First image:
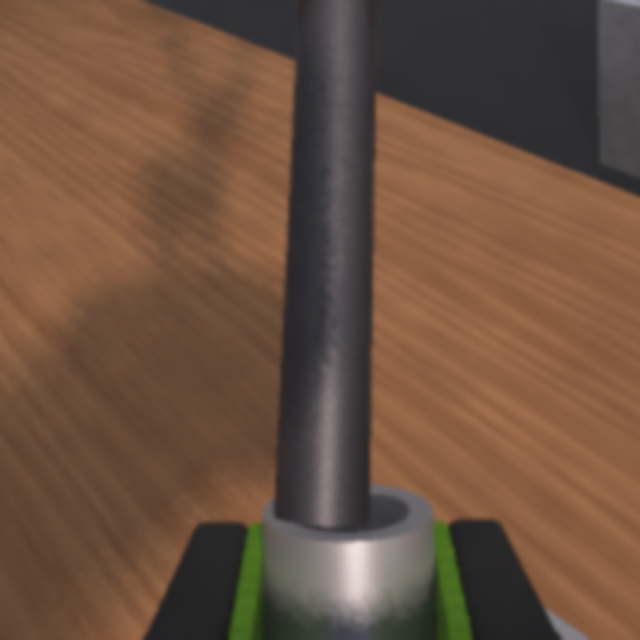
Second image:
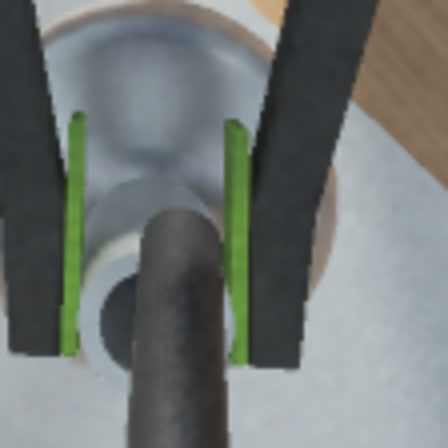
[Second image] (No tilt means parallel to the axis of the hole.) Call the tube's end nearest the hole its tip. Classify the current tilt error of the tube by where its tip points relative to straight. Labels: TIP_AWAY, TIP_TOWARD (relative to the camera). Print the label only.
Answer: TIP_TOWARD
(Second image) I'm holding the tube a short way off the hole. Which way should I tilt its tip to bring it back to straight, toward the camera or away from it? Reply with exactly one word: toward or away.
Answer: away
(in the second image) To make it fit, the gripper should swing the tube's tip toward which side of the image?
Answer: Left
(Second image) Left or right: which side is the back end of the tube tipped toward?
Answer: Left
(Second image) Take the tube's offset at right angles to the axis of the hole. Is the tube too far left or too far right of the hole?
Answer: right
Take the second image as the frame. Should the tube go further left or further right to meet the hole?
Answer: left
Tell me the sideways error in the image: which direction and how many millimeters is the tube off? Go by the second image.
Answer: Right, 4.2 mm
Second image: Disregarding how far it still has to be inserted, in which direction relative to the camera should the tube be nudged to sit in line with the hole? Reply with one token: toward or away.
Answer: away
